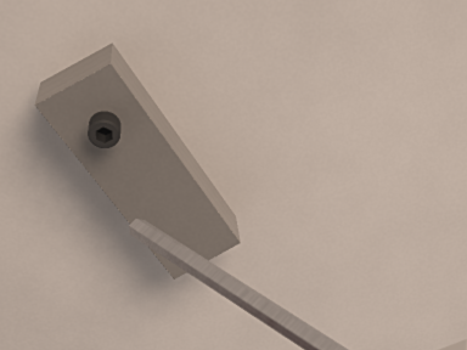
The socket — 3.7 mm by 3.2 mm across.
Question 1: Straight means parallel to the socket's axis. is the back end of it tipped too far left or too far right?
right
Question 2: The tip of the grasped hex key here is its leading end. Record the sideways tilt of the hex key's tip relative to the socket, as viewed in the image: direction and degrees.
Left, 33°
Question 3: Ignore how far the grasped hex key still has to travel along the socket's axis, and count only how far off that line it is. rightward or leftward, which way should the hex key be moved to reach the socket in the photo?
leftward
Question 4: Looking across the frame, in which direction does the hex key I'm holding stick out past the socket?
To the right.
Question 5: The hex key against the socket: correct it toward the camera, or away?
away
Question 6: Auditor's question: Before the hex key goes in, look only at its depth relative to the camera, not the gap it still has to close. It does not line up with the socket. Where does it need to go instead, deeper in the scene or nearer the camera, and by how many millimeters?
Deeper in the scene, 1.9 mm
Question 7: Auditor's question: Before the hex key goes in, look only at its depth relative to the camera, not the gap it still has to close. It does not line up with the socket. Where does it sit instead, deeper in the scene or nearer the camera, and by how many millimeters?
Nearer the camera, 1.9 mm
